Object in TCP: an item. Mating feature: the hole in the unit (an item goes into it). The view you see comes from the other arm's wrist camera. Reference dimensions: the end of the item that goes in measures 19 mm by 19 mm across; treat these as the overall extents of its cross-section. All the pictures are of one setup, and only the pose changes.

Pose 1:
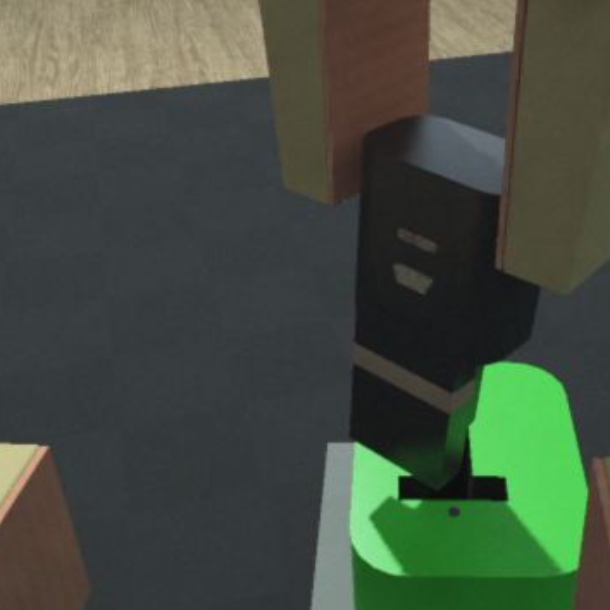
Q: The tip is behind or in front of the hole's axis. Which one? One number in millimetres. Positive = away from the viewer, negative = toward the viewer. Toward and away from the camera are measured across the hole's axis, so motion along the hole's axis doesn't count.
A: -4

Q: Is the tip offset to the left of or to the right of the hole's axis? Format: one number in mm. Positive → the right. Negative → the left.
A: -4

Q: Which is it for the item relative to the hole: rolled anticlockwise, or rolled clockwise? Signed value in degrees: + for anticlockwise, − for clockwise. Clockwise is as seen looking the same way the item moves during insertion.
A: -38

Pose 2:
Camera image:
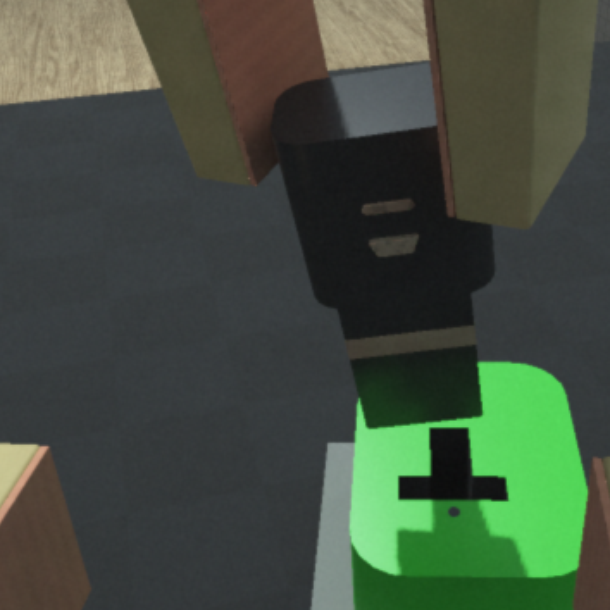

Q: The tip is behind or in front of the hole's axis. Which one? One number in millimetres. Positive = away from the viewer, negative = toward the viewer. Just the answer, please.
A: 0

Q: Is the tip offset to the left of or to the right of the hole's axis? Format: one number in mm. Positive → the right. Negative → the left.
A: -5

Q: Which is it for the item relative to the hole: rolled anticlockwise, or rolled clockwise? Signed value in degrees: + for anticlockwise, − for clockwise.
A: 1

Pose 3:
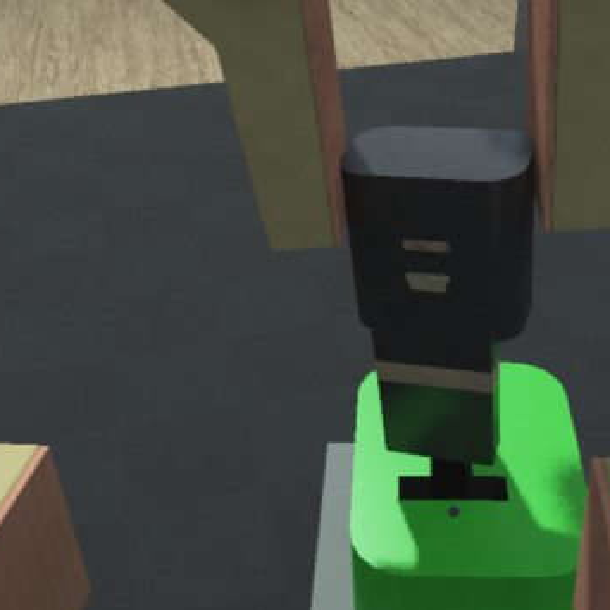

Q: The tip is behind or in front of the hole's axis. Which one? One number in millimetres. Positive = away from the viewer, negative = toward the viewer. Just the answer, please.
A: 2

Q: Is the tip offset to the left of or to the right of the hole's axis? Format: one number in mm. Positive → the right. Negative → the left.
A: 0

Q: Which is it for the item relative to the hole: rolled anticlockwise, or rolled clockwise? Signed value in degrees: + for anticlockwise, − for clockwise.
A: -16

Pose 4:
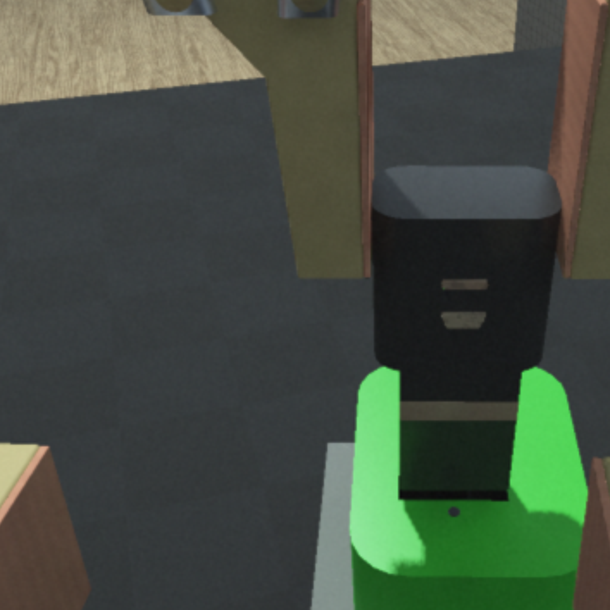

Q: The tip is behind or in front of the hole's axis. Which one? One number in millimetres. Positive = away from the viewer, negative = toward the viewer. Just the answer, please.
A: 0

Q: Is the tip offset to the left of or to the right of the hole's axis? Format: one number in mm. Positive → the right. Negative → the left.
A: 0

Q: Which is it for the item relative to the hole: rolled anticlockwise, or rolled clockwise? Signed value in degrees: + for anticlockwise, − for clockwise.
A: 0

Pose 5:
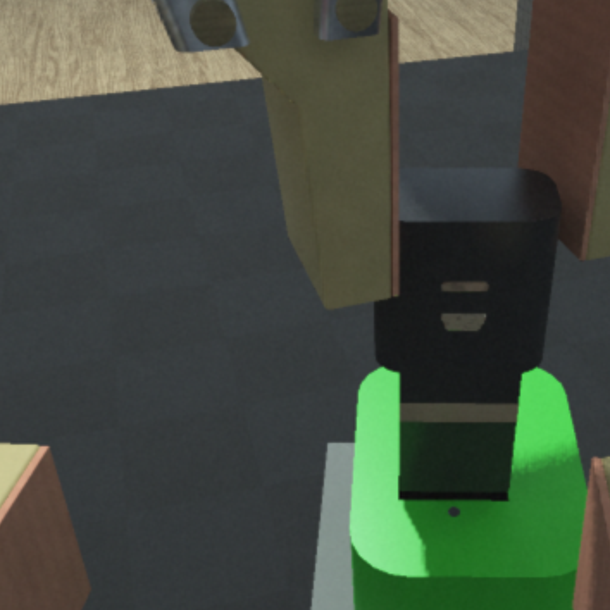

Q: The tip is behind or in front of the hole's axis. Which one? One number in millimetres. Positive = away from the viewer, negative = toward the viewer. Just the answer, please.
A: 0

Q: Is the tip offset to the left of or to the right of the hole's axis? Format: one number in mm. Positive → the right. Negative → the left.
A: 0

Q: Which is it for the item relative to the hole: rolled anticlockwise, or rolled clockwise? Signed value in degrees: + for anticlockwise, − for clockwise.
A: 0

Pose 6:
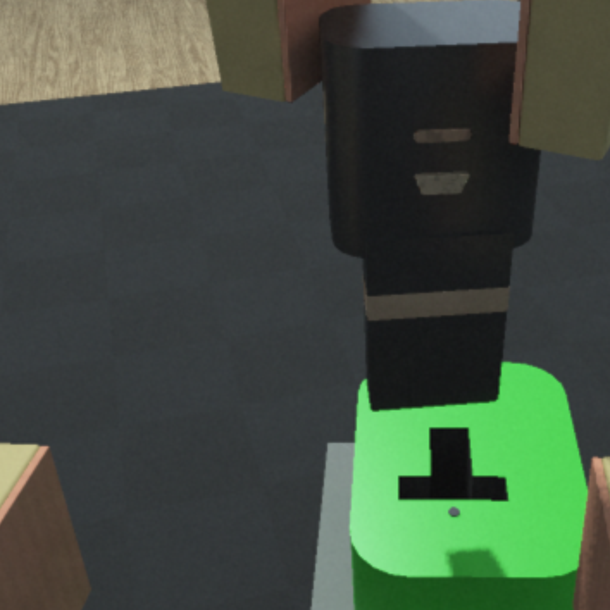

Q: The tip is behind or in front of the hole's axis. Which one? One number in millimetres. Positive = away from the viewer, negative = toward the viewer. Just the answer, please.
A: -9

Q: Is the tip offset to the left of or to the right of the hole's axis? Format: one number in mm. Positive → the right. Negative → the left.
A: -5

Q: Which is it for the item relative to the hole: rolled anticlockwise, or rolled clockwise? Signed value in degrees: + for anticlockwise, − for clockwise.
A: 7

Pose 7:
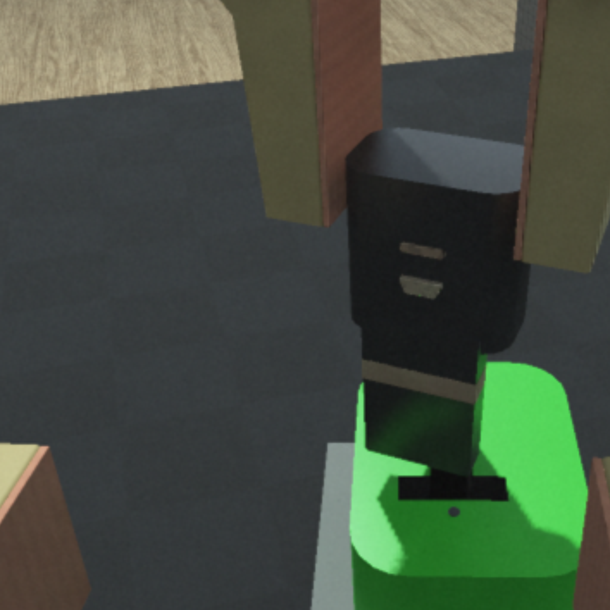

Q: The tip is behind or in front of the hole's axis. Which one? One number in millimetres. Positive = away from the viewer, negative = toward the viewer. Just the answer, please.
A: 1

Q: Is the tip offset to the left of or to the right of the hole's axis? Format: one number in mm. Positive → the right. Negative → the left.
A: -3

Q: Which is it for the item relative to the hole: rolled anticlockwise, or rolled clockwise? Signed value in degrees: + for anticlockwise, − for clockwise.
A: -20

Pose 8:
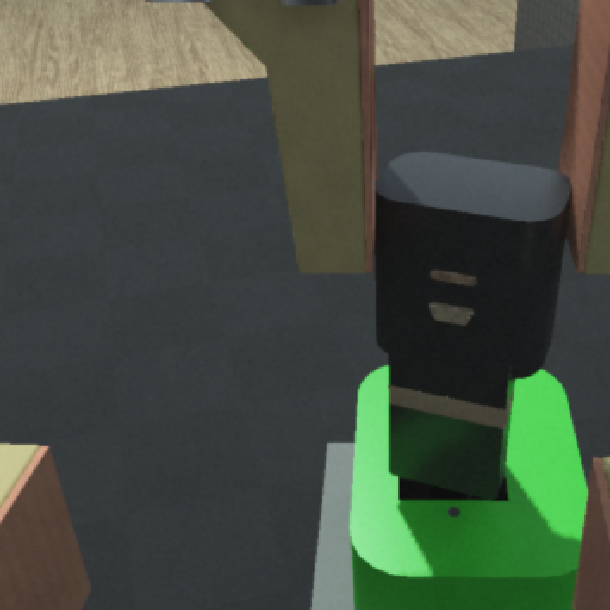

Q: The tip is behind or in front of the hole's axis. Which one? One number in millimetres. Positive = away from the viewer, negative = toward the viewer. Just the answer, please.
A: -2

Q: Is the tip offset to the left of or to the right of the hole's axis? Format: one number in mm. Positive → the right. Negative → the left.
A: 1

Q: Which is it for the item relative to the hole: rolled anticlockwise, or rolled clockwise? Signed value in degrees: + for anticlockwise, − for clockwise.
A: -19
